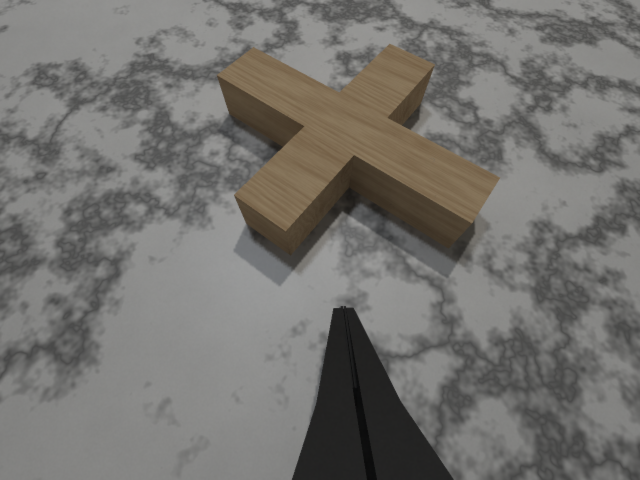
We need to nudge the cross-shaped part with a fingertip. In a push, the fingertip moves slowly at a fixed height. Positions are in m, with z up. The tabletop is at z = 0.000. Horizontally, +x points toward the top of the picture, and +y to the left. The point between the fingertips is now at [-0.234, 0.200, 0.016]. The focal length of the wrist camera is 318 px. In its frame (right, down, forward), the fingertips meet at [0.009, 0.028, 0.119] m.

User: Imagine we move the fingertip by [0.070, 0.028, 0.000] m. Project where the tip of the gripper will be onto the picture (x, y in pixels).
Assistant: [278, 165]

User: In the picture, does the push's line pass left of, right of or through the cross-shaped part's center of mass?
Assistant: Left of it

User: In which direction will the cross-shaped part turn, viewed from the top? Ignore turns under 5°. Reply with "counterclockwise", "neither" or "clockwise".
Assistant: clockwise
